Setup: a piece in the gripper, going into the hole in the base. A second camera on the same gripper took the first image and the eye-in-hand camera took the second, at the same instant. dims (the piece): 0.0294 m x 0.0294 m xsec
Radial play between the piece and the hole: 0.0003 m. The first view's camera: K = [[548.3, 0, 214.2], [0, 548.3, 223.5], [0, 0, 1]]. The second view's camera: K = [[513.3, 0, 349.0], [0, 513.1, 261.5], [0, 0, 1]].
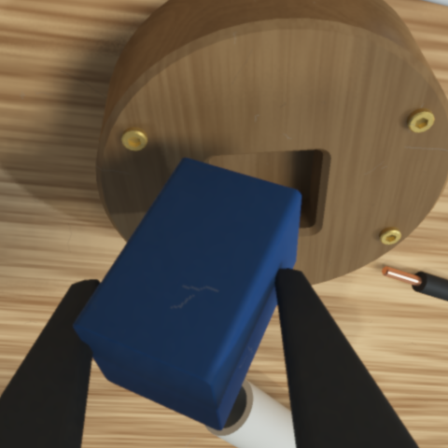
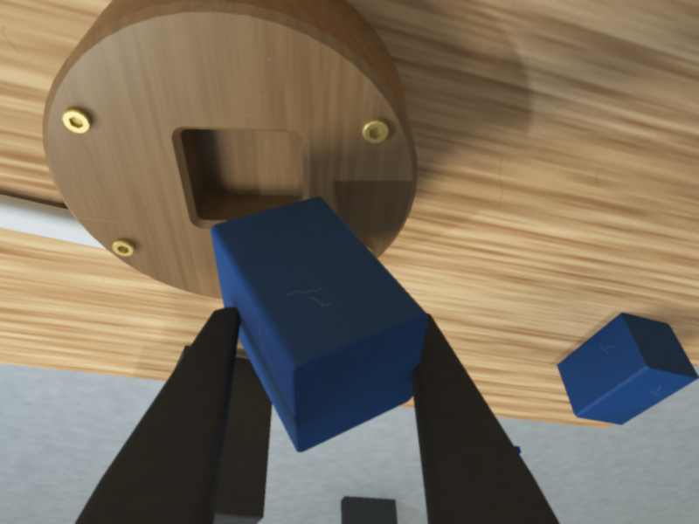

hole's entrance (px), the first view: [266, 198]
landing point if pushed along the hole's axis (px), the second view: [276, 215]
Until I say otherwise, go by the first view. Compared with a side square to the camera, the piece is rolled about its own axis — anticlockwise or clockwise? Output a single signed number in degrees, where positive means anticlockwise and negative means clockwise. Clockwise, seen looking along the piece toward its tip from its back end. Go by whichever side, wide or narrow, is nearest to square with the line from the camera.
19
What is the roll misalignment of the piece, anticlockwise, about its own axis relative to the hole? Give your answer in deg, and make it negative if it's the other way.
0
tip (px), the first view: [241, 212]
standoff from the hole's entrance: 15.5 mm
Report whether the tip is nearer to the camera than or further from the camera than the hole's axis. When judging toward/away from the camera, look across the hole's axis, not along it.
nearer
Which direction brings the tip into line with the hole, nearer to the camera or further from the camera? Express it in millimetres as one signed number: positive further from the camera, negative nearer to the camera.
11.7
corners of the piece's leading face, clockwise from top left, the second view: [209, 224], [322, 194], [322, 280], [224, 313]
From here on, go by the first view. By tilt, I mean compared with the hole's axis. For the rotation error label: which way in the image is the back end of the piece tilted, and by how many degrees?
Left, 27°
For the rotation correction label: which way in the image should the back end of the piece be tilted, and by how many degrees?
Right, 27°
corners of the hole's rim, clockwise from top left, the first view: [208, 160], [325, 153], [316, 231], [215, 237]
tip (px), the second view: [272, 255]
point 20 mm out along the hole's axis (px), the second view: [236, 236]
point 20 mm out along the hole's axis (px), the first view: [273, 253]
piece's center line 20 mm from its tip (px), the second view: [305, 304]
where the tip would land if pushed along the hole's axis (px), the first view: [237, 170]
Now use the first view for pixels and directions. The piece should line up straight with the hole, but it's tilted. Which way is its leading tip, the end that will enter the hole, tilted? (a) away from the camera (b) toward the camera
b
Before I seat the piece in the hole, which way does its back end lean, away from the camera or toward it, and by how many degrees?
Away from the camera, by 5 degrees.
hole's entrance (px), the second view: [245, 183]
